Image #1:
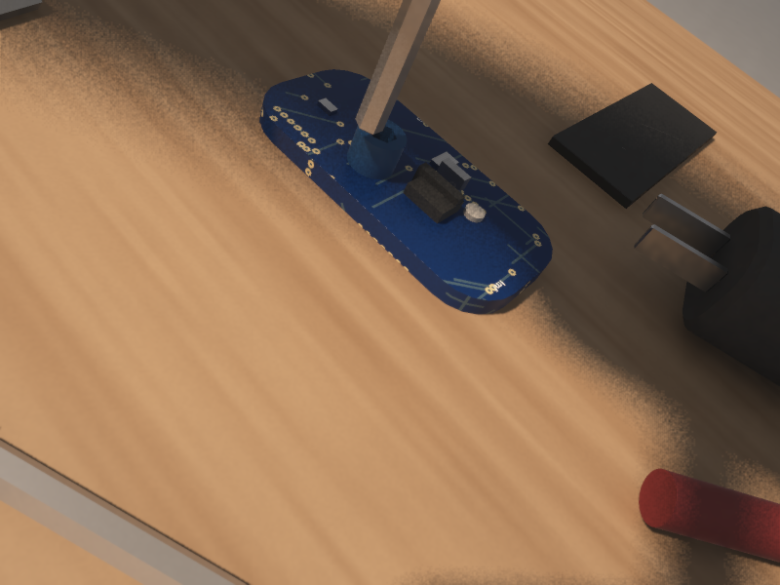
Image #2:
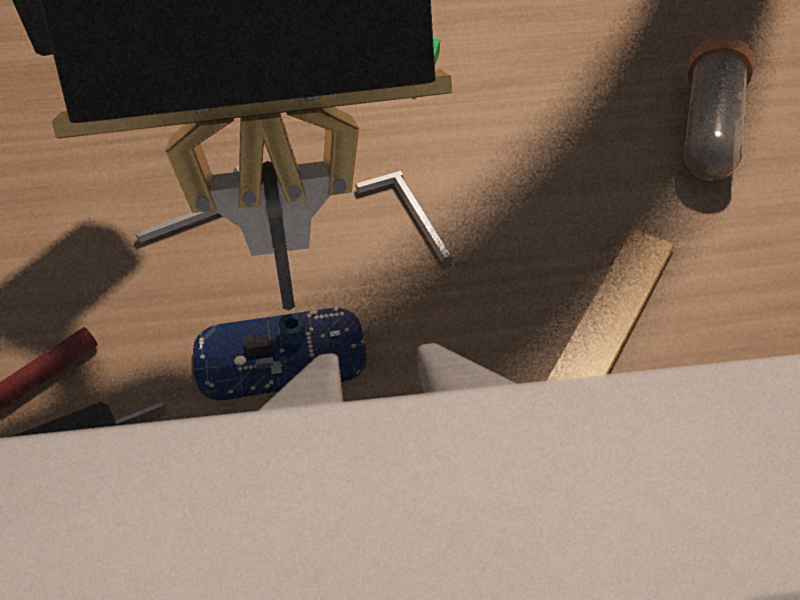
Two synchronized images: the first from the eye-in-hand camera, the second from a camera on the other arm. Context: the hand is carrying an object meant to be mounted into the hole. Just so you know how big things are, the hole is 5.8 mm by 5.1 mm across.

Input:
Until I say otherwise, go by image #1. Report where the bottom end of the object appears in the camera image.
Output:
[368, 126]
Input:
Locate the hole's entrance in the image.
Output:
[382, 132]
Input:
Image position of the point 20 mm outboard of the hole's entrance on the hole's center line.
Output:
[421, 40]
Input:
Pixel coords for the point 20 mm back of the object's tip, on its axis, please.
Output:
[410, 25]
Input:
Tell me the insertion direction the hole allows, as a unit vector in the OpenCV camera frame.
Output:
[-0.34, 0.61, 0.72]
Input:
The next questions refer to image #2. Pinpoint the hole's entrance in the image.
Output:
[291, 323]
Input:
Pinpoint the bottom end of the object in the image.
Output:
[288, 305]
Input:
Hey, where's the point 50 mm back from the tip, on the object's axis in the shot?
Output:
[275, 218]
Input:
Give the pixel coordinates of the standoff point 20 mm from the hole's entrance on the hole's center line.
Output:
[286, 290]
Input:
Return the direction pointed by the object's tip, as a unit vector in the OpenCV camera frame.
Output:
[-0.02, 0.59, 0.80]
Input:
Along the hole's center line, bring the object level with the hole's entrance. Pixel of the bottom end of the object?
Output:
[289, 311]
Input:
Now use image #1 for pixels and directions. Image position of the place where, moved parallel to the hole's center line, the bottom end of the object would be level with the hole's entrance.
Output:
[362, 141]
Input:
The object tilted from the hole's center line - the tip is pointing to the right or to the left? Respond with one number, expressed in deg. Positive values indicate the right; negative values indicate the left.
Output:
-1
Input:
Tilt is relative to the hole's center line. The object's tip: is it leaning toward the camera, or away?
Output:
toward
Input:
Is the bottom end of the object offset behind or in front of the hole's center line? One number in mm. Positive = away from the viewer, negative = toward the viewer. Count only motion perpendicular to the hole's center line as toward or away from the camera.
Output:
-5
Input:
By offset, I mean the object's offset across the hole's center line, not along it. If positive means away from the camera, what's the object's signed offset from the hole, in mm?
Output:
-5 mm
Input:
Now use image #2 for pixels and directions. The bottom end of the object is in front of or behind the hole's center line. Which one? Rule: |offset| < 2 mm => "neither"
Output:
Behind
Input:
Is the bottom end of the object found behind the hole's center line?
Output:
Yes
